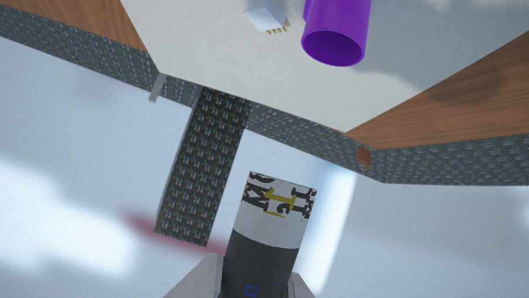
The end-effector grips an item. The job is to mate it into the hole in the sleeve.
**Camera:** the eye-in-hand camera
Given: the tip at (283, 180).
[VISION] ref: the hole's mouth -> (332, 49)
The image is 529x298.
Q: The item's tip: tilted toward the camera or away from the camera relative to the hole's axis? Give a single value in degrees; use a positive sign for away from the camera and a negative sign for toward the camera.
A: -5
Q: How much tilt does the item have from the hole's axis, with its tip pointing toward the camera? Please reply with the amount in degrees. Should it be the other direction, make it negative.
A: 5
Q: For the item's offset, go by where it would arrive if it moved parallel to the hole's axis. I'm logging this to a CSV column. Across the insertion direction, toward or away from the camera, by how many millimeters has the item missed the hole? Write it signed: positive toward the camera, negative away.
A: 4
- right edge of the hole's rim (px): (361, 57)
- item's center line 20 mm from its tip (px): (268, 231)
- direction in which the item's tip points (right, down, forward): [0.28, -0.95, 0.11]
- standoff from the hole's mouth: 62 mm
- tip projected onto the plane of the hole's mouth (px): (321, 41)
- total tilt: 5 deg
